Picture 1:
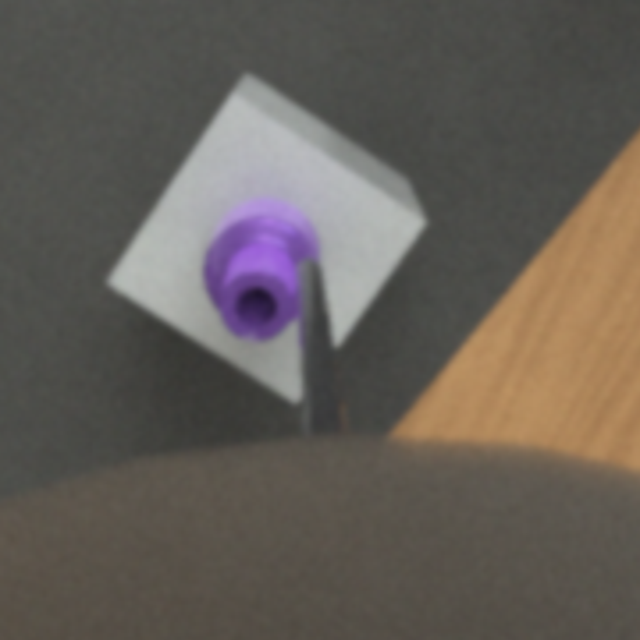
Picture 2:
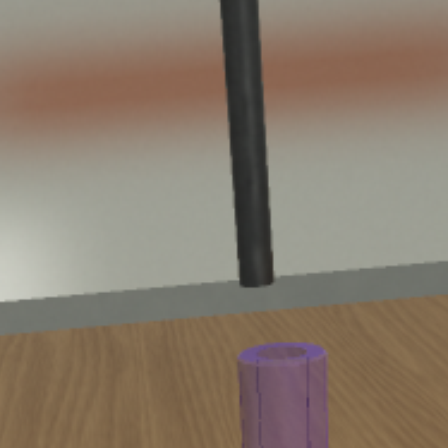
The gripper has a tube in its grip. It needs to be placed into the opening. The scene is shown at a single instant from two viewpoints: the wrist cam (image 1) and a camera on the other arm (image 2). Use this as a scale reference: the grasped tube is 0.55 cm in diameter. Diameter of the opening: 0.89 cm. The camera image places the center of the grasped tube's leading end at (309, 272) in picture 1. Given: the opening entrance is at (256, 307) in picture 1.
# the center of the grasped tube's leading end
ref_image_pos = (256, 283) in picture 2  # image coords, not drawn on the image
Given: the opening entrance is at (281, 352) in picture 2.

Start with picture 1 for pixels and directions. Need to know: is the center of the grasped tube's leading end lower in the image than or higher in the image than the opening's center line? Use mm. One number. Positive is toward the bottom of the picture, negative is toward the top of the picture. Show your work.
Tip at (309, 272), opening at (256, 307)
Gap along the axis ≈ 15.2 mm
Pushed straight in, it lands at (309, 257)
Its miss has a component of 49.9 px toward the top of the picture
Scale that way ≈ 4.67 px/mm
Offset = 49.9 / 4.67 = 10.7 mm
=> -10.7

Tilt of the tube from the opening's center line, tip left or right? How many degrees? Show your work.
Tip at (309, 272)
50 mm back along its center line: (315, 334)
If it were straight, that would be at (308, 334)
The difference has a component of 7.4 px right
At about 6.15 px/mm, that's 7.4 / 6.15 = 1.2 mm
Its tail end leans asin(1.2 / 50) = 1° that way, so its tip points left
=> left, 1°
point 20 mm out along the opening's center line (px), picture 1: (252, 330)
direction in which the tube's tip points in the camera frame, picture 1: [-0.01, -0.36, 0.93]
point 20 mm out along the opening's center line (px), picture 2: (277, 235)
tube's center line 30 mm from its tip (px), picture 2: (243, 79)
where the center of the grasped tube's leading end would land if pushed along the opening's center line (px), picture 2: (260, 376)
